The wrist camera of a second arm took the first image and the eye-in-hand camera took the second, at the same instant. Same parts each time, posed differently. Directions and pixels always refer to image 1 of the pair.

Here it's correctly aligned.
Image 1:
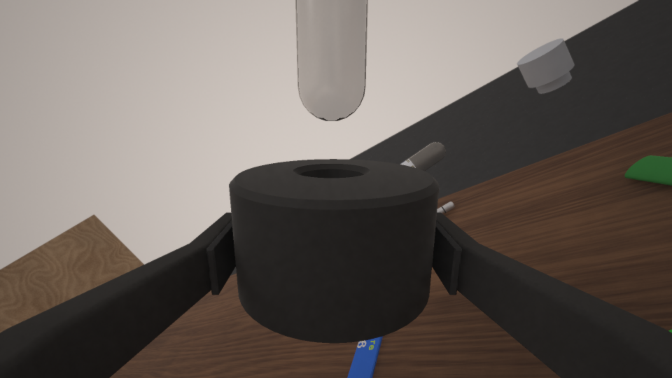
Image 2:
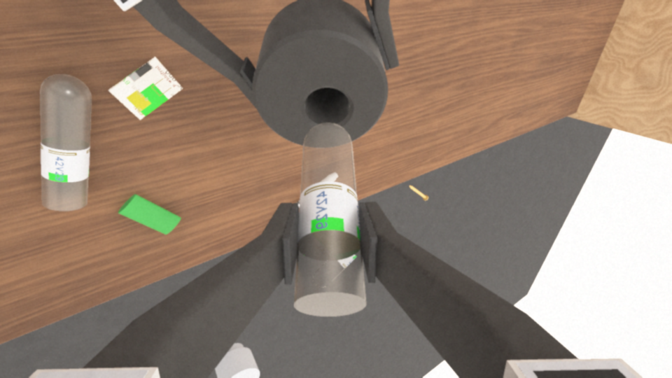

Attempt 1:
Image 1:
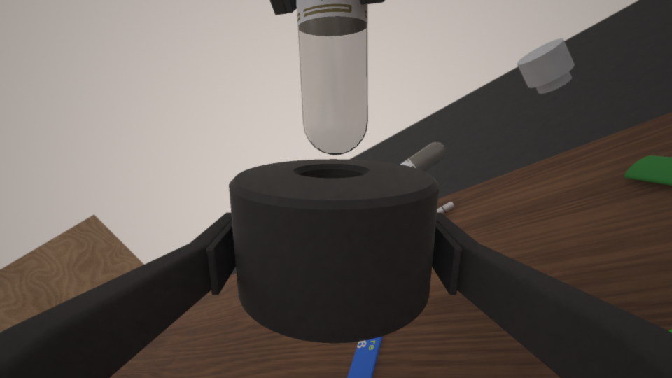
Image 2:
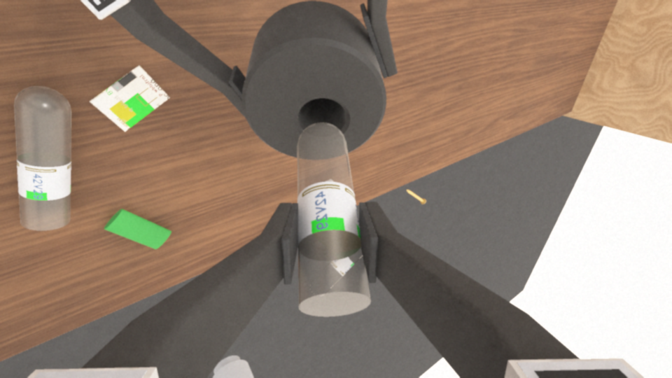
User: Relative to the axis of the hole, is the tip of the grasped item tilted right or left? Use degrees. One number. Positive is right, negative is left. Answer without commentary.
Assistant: 2
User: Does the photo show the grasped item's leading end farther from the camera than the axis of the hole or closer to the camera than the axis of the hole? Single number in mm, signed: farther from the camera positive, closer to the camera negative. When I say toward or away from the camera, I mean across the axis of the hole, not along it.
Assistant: 1.5
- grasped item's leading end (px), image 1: (336, 154)
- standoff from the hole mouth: 5.8 mm

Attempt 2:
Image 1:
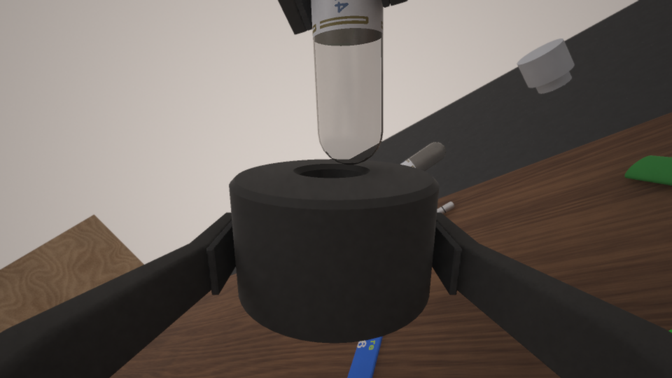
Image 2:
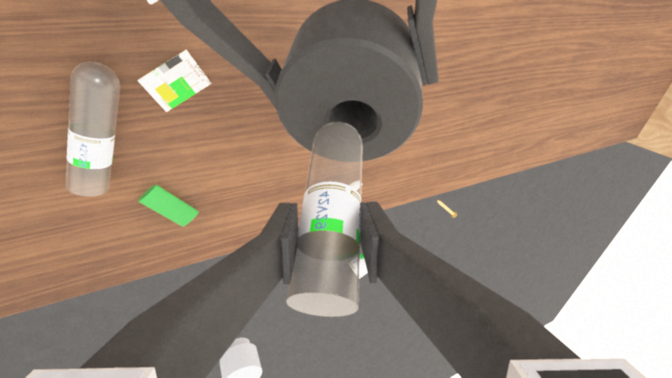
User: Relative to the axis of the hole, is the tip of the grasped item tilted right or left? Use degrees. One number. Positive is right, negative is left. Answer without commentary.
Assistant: 2
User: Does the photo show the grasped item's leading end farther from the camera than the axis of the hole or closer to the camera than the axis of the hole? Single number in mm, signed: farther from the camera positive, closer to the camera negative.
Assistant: 0.6
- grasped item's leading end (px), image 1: (351, 163)
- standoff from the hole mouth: 2.3 mm

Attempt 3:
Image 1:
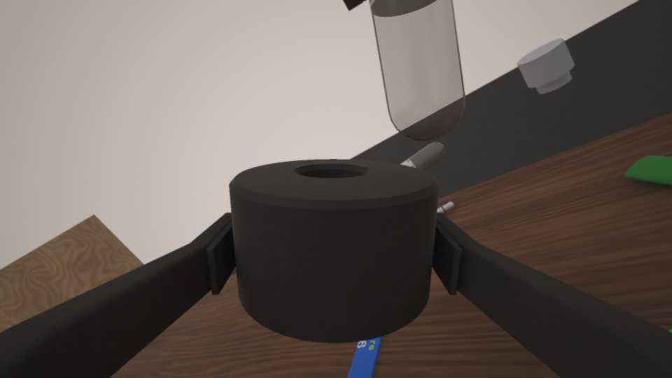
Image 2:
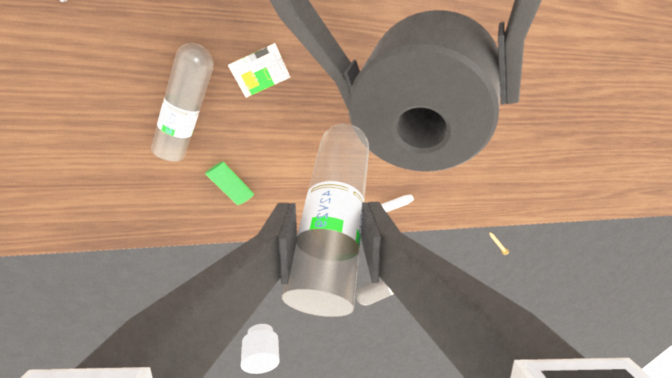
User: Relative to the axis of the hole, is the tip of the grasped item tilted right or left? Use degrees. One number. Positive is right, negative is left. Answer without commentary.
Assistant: 12
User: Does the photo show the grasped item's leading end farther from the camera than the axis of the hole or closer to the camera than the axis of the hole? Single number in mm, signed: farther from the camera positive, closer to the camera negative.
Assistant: -7.3
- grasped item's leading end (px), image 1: (430, 139)
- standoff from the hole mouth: 12.4 mm
